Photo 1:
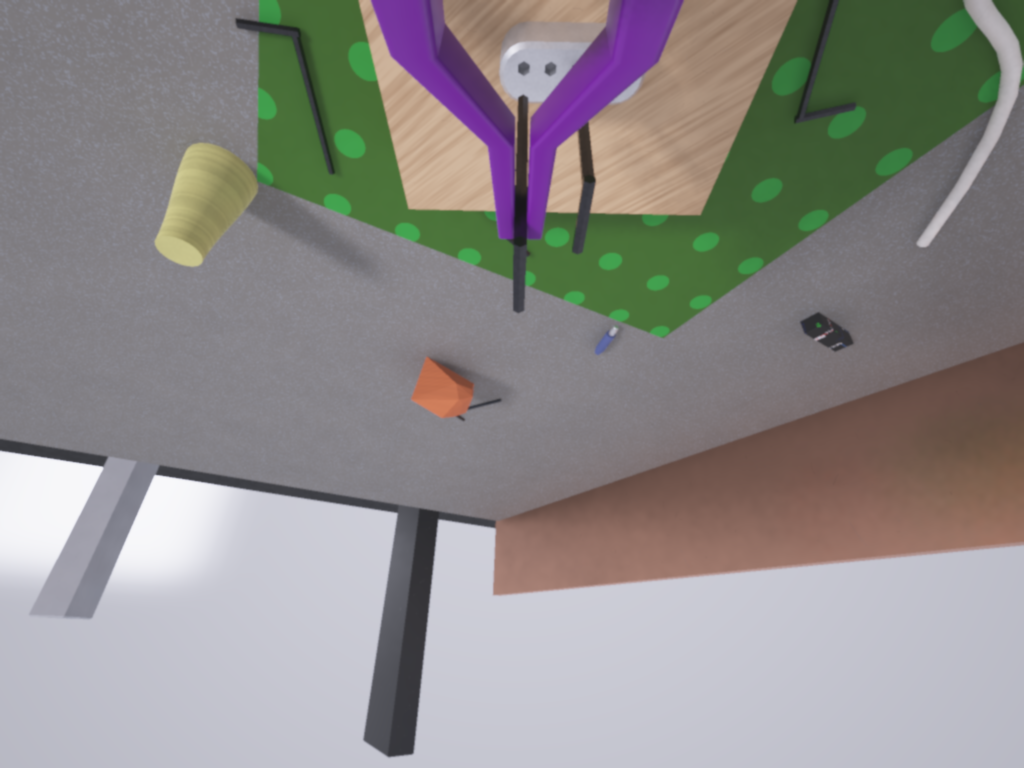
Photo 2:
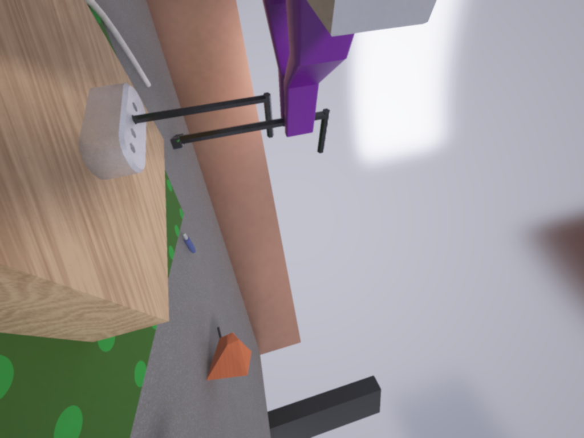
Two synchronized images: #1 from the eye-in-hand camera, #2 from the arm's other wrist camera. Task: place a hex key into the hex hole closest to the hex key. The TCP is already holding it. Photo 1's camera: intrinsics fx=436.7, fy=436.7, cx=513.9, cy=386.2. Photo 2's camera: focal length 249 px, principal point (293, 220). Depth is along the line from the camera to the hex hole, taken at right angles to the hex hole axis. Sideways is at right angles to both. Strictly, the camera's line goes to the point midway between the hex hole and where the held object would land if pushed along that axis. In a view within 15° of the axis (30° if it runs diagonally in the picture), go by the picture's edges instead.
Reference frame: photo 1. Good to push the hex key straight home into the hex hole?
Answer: Yes. It's lined up and straight, so slide it straight in.
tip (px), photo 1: (523, 100)
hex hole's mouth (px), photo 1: (523, 68)
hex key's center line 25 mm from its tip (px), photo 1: (522, 143)
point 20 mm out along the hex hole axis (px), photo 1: (523, 98)
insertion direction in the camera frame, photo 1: [0.02, -0.87, 0.49]
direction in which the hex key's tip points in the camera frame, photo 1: [0.02, -0.87, 0.49]
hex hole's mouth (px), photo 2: (132, 147)
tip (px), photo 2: (180, 139)
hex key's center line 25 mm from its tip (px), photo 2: (234, 130)
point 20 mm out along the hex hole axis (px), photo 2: (178, 139)
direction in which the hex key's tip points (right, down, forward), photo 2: [-0.96, 0.23, -0.14]
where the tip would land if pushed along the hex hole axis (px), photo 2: (132, 148)
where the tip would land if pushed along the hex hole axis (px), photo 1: (523, 69)
